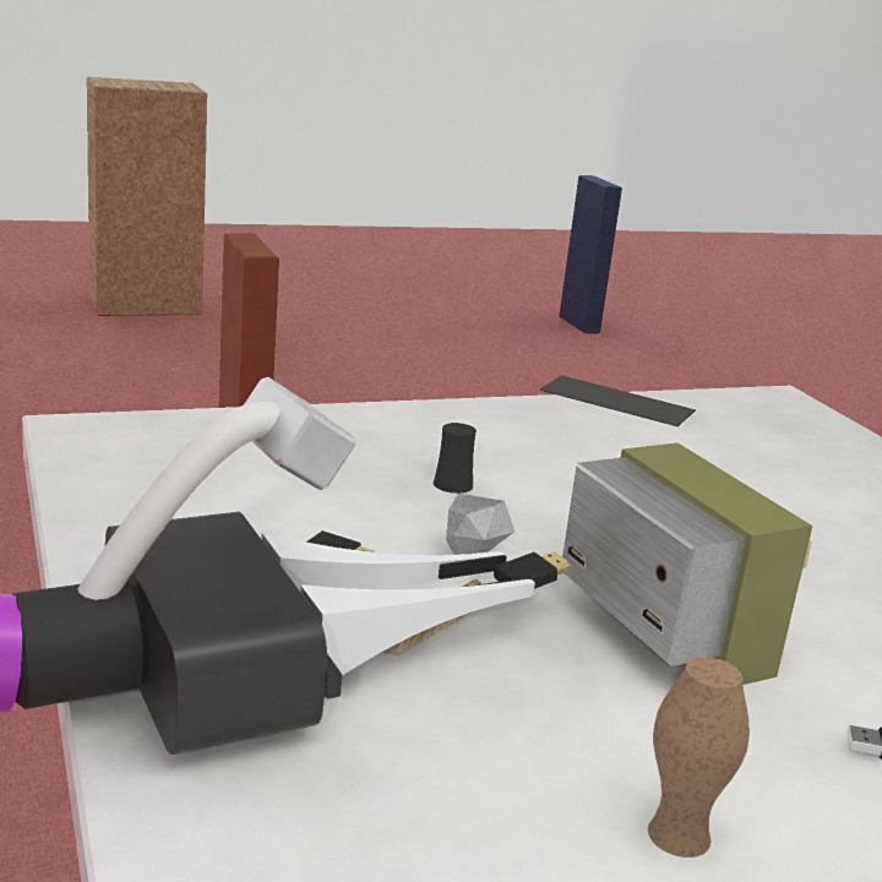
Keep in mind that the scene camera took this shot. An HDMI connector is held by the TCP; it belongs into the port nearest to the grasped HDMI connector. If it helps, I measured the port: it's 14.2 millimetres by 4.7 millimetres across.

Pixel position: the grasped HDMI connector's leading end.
[561, 559]
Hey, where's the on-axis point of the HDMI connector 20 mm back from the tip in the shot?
[526, 572]
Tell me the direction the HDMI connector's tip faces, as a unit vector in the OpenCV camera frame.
[0.84, -0.25, 0.47]
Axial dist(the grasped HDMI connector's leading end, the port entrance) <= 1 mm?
No
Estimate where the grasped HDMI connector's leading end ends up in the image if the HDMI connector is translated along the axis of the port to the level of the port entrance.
[576, 557]
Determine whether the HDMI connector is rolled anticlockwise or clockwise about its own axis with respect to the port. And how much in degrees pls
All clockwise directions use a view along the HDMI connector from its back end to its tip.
0 deg
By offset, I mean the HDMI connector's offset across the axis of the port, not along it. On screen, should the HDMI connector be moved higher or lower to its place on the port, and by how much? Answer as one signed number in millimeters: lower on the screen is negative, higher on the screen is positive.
+1 mm
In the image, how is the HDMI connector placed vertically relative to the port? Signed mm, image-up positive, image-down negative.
-1 mm
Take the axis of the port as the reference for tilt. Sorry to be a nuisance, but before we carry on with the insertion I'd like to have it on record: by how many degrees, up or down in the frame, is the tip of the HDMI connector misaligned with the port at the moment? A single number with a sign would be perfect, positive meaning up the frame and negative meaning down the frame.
+10°
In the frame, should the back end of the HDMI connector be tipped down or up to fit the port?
up
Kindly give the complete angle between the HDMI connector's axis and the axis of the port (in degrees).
10
